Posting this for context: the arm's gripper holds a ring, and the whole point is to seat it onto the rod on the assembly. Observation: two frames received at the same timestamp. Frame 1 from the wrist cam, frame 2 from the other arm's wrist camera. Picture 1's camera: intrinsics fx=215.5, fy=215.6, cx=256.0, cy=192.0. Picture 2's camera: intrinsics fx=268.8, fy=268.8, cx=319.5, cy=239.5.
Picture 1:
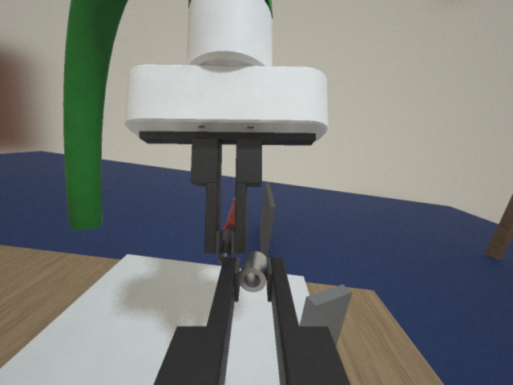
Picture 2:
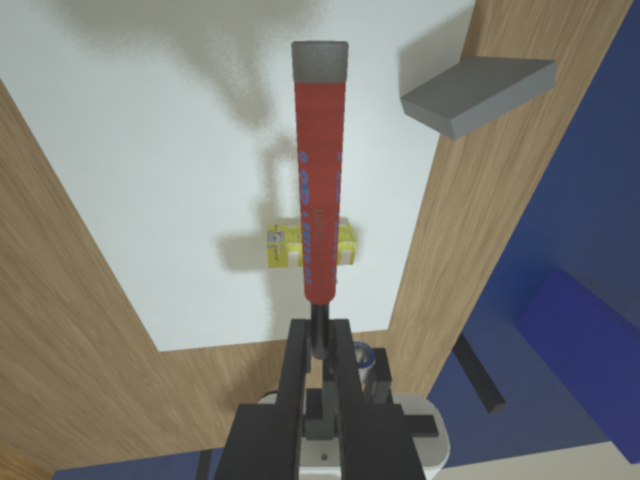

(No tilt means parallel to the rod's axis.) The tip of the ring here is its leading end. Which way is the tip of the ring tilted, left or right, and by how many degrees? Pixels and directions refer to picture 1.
Right, 6.7 degrees
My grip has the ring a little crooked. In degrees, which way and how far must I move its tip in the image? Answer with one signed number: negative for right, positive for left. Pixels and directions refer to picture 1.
6.7°
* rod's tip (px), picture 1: (223, 260)
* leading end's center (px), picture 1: (255, 262)
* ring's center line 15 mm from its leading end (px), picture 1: (253, 276)
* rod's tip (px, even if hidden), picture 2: (319, 353)
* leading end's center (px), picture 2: (360, 354)
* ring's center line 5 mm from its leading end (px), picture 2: (358, 359)
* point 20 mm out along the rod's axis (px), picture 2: (319, 373)
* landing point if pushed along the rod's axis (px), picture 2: (360, 352)
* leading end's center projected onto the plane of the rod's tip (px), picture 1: (255, 261)
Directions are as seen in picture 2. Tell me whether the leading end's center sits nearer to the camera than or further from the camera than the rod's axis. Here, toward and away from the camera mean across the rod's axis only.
further
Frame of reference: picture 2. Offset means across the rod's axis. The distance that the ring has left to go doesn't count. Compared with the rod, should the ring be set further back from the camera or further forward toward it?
Further forward
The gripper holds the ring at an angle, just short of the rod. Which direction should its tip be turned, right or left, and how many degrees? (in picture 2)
Left, 6.7 degrees
